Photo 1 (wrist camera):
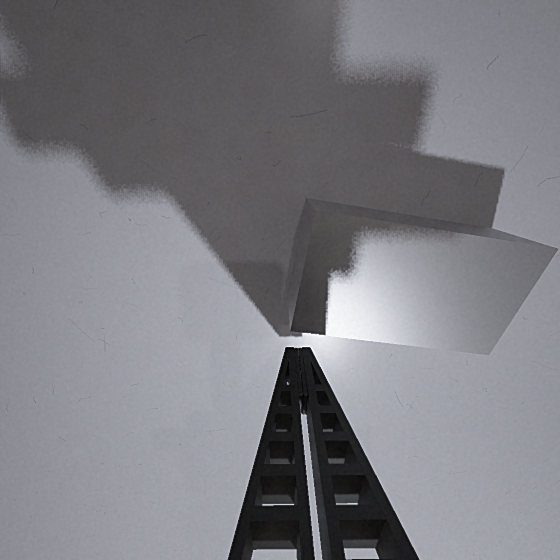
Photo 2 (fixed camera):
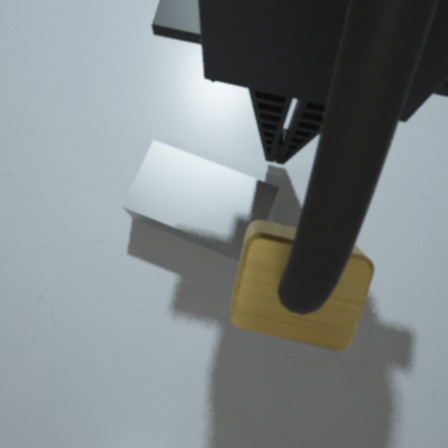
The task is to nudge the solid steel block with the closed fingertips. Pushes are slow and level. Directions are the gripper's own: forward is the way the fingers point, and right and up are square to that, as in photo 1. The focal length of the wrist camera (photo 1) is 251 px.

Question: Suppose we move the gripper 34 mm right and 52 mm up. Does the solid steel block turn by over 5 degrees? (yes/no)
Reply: yes

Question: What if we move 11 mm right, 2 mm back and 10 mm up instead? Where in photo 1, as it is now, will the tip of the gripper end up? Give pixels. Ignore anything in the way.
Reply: (322, 341)
